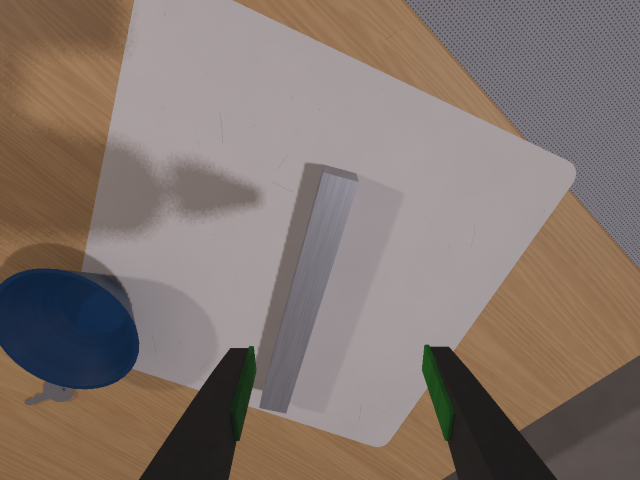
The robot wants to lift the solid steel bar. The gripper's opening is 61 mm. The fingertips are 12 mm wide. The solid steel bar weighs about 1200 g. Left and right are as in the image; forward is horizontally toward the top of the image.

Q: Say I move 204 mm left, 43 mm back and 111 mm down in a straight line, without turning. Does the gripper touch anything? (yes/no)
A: no
